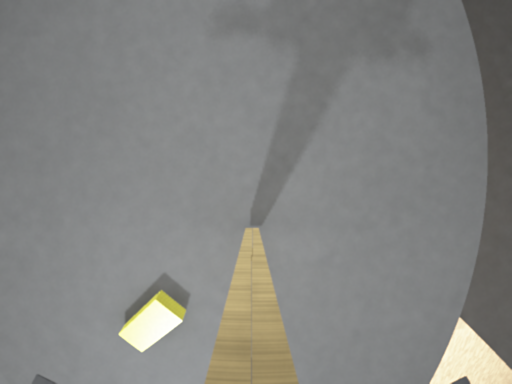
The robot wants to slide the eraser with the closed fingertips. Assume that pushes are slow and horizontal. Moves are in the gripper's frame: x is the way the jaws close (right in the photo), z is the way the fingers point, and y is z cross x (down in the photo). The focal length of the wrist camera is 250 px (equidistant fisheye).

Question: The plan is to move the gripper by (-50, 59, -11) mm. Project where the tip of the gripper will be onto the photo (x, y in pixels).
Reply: (171, 319)

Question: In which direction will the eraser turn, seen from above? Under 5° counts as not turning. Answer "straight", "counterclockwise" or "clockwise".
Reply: clockwise
